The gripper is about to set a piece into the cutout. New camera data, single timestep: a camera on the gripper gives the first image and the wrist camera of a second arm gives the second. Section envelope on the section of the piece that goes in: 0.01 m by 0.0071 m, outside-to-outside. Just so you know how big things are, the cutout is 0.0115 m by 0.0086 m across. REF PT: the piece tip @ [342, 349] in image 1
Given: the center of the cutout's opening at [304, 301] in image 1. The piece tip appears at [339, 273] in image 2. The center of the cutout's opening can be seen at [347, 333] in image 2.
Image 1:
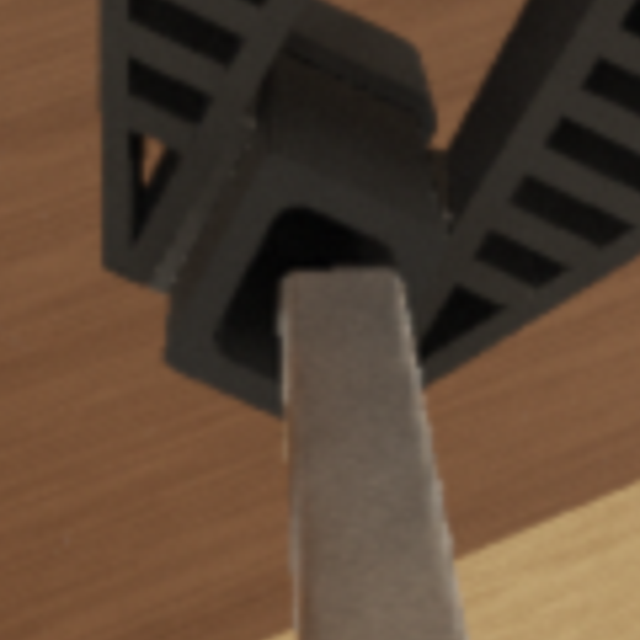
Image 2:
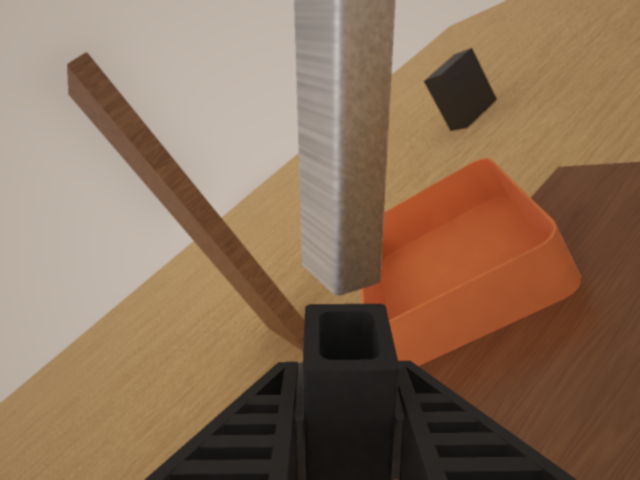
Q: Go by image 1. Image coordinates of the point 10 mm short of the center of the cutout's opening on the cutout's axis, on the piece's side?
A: [308, 356]
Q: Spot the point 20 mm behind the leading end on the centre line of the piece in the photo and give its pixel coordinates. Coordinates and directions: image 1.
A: [357, 484]
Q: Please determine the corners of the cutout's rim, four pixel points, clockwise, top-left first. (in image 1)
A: [284, 194], [406, 252], [323, 404], [204, 349]
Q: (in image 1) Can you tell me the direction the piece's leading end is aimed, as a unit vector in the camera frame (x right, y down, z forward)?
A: [-0.01, -0.34, 0.94]
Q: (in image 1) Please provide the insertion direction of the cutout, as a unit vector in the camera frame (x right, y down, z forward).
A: [-0.01, -0.34, 0.94]
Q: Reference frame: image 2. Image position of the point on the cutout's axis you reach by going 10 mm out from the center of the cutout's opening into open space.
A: [349, 274]
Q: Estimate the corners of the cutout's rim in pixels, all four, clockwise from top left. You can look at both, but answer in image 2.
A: [318, 311], [373, 311], [381, 359], [318, 360]
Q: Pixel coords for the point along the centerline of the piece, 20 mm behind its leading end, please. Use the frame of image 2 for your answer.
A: [341, 121]
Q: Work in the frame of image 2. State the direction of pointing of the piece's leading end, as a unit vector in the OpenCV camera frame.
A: [0.01, 0.90, 0.44]
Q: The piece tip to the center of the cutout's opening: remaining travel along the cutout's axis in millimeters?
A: 11.2 mm
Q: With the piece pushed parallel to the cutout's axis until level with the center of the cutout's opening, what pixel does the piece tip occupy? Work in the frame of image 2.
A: [339, 341]
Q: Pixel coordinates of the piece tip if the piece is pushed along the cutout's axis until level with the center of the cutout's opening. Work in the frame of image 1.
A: [335, 287]
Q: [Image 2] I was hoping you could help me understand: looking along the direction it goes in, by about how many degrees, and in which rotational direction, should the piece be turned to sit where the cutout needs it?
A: 29° clockwise
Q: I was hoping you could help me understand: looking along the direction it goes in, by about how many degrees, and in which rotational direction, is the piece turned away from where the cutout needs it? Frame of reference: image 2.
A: 29° counterclockwise
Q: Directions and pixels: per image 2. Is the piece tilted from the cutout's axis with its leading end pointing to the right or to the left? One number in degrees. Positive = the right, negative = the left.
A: 0
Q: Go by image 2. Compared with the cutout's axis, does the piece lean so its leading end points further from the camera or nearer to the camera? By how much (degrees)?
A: 0°
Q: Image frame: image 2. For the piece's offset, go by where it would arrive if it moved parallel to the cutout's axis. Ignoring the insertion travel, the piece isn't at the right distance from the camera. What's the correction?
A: Move it farther from the camera.
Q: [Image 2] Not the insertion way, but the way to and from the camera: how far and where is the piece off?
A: 1.8 mm too close to the camera
